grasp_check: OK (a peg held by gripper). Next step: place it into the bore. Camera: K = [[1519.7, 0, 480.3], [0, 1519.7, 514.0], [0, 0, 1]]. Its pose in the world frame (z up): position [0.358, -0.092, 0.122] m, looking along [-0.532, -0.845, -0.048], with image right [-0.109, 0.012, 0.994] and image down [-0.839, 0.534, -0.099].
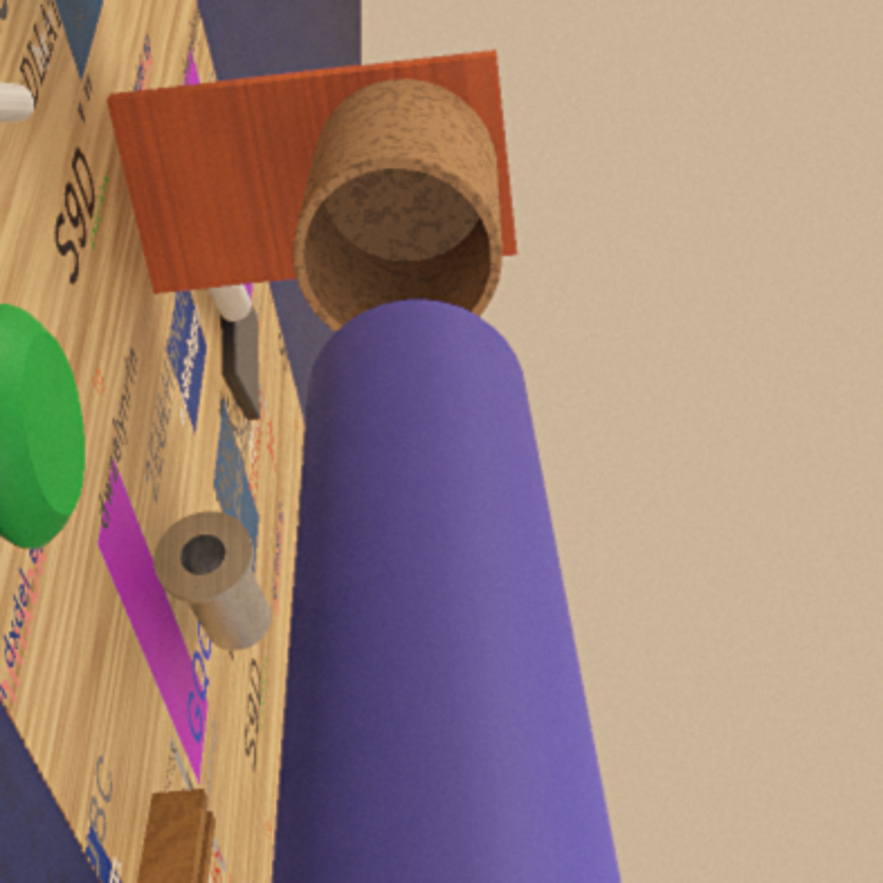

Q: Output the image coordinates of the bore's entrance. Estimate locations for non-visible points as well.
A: [397, 259]

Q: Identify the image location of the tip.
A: [417, 401]

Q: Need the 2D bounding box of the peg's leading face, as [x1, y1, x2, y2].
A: [306, 300, 526, 495]

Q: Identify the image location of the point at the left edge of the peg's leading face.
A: [306, 395]

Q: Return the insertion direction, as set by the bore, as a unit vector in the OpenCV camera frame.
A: [-0.01, -0.53, 0.85]

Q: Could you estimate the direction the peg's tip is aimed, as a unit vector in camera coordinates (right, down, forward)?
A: [-0.06, -0.53, 0.85]

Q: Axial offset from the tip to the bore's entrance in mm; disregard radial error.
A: 79 mm

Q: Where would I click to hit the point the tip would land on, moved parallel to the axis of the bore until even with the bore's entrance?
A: [426, 205]

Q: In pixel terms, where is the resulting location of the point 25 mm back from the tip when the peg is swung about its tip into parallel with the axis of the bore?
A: [412, 490]

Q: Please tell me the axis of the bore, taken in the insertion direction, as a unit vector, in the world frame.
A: [0.00, -1.00, 0.00]

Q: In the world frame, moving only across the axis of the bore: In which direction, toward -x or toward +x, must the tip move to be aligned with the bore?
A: -x

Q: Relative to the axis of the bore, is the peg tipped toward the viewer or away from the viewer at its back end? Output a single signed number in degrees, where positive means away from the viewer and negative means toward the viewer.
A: -0.6

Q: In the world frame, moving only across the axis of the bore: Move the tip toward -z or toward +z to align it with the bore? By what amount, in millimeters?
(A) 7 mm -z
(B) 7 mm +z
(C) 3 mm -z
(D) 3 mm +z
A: A

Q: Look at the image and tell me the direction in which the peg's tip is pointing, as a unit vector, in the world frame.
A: [0.00, -1.00, -0.05]

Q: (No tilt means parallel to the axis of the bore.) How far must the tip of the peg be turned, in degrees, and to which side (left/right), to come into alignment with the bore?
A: 2.9 degrees, right

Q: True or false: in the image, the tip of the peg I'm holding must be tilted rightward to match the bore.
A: True

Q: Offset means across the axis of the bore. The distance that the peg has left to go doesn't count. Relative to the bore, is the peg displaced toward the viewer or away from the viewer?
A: Toward the viewer

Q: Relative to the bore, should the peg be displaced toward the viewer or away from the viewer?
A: Away from the viewer

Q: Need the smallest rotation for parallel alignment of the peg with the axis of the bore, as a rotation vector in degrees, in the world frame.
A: [-3, 0, 0]
